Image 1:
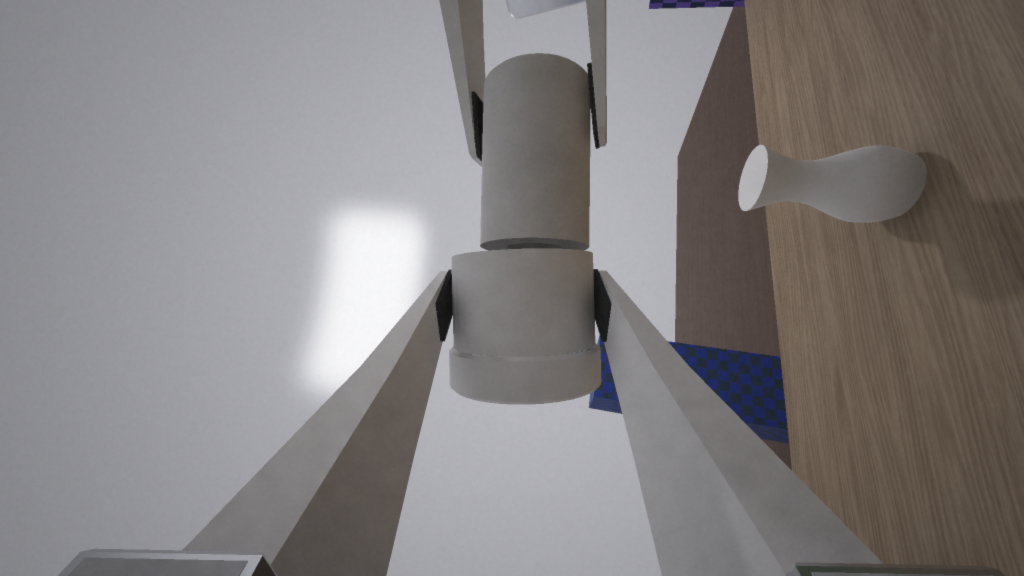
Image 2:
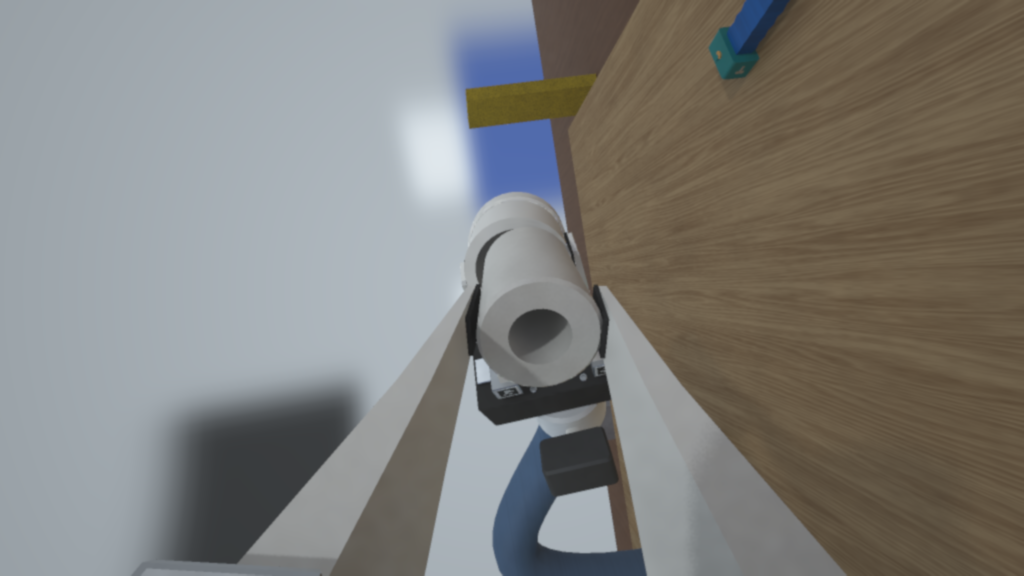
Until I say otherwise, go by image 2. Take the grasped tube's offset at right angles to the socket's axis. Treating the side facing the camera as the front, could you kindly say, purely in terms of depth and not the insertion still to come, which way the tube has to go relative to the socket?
Toward the back
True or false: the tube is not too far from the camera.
True
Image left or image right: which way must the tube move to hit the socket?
Image left
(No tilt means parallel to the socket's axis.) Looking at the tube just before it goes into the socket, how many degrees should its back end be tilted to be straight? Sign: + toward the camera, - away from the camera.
-3°
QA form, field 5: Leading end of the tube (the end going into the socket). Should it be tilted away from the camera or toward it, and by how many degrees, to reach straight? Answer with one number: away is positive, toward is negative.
-3°
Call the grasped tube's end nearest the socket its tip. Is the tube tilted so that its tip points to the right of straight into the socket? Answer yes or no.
no
